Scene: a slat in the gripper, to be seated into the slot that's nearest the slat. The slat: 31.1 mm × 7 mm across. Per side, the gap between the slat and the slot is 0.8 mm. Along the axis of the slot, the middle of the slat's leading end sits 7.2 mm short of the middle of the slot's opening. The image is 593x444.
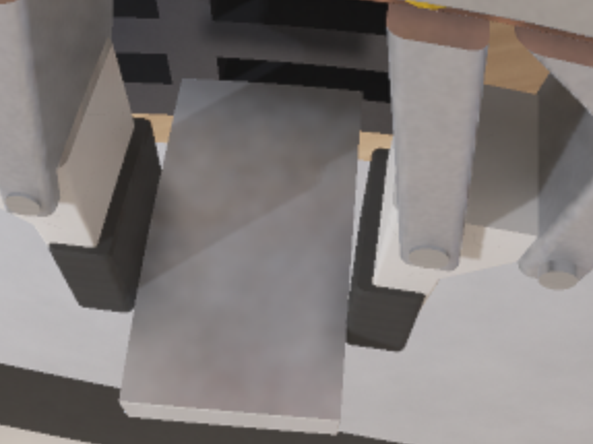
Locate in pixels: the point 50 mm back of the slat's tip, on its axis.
(235, 363)

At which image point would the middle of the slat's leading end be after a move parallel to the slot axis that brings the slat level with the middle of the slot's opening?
(277, 66)

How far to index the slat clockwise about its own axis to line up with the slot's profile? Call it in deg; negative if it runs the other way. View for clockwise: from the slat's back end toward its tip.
-2

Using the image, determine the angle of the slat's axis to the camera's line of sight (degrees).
50°

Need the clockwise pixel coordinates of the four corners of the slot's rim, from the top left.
(216, 56), (398, 73), (393, 103), (220, 87)

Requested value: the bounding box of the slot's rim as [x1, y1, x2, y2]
[216, 56, 398, 103]

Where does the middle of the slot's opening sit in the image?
(306, 79)

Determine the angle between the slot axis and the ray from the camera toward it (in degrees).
49°

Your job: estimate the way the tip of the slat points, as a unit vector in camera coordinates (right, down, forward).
[0.06, -0.94, 0.34]

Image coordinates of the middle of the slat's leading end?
(271, 95)

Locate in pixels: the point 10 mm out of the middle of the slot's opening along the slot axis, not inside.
(299, 121)

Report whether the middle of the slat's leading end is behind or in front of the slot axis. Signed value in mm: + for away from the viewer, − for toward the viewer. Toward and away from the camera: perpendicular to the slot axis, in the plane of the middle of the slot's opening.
-2

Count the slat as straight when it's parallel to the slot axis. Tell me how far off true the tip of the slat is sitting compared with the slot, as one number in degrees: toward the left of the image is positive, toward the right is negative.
2°

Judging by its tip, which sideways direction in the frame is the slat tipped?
Left

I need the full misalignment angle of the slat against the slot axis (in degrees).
2°
